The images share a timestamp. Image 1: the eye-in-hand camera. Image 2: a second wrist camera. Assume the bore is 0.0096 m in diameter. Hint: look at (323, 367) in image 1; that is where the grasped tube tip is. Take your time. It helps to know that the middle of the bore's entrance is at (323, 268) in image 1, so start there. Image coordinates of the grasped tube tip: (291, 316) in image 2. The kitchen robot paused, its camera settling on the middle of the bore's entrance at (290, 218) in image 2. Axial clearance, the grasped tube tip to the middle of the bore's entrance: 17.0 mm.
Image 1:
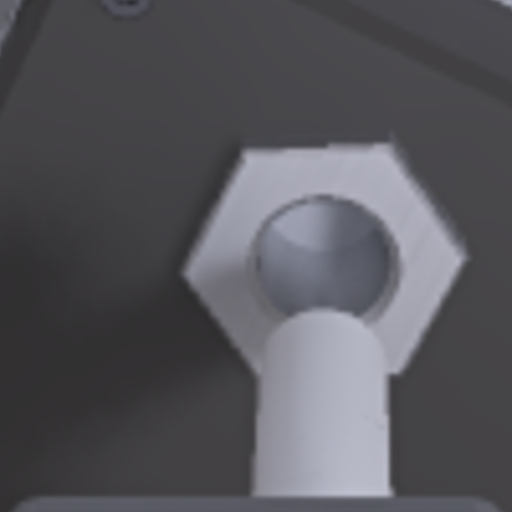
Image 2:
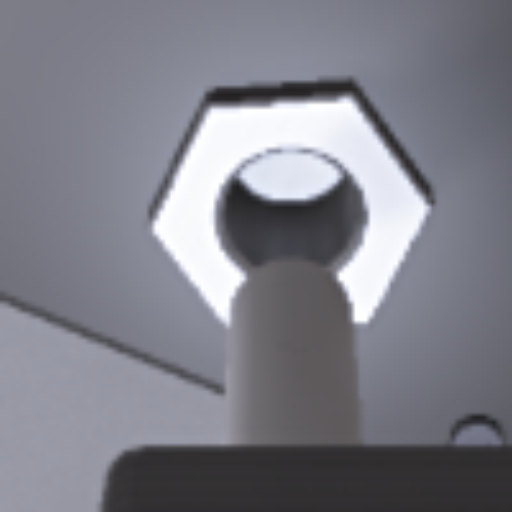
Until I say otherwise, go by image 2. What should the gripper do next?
It's lined up and straight, so slide it straight in.
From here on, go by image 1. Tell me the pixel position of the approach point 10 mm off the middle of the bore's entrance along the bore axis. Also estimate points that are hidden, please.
(323, 324)
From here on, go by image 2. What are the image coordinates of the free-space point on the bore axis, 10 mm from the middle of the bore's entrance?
(291, 274)
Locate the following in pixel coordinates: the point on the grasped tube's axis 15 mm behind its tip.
(292, 417)
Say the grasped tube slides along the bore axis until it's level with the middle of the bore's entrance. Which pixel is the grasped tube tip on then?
(290, 217)
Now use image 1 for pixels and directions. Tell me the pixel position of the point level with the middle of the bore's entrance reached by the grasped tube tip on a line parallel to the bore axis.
(324, 269)
